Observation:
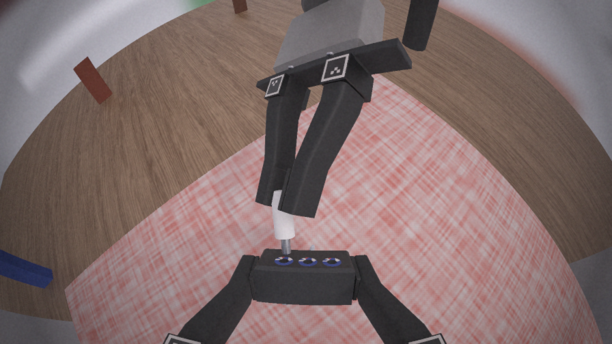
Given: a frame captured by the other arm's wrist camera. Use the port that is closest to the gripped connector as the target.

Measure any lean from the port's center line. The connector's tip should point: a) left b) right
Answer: a
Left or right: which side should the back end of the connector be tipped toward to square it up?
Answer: Right
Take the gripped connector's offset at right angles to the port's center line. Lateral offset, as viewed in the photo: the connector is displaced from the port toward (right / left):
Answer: Right
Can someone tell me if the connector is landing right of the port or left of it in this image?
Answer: It's landing right of it.
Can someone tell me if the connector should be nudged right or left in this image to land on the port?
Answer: It should be nudged left.
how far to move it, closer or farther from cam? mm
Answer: closer, 4.2 mm
